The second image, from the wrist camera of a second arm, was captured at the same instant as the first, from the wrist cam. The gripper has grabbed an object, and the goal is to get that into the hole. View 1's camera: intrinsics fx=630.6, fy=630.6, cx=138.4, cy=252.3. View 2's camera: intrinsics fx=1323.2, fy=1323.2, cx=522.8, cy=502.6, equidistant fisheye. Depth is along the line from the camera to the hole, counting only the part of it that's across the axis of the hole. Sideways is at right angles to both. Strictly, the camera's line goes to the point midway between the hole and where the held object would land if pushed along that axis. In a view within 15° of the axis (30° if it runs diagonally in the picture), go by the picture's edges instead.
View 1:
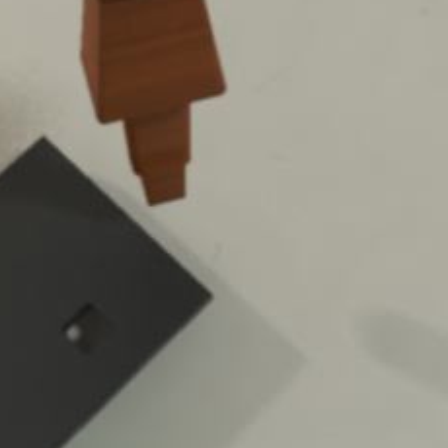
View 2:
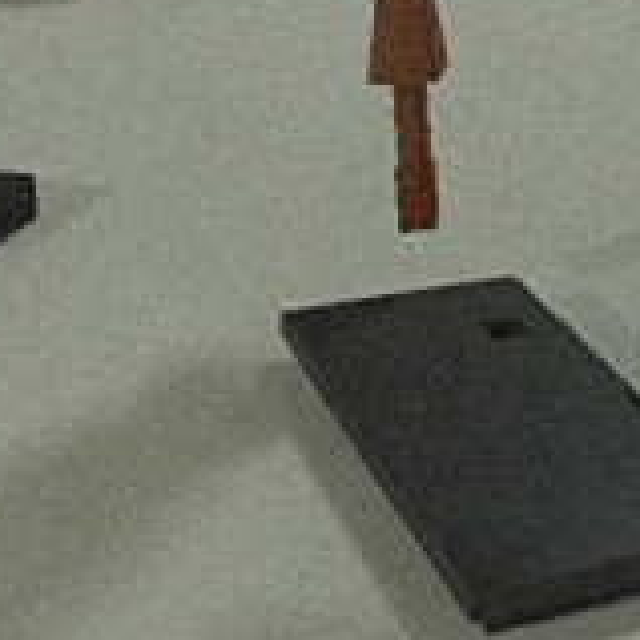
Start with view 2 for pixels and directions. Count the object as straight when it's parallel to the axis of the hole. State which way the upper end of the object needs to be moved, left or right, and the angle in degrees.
Right, 5 degrees

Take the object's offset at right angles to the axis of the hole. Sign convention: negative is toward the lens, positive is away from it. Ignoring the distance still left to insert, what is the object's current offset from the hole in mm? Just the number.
22

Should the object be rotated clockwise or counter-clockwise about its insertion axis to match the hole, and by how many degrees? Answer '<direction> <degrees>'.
counter-clockwise 29

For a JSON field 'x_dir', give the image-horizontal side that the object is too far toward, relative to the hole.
left

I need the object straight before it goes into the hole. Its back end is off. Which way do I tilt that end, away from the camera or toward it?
Toward the camera.

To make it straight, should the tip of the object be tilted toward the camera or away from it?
The tip should be tilted 3° away from the camera.
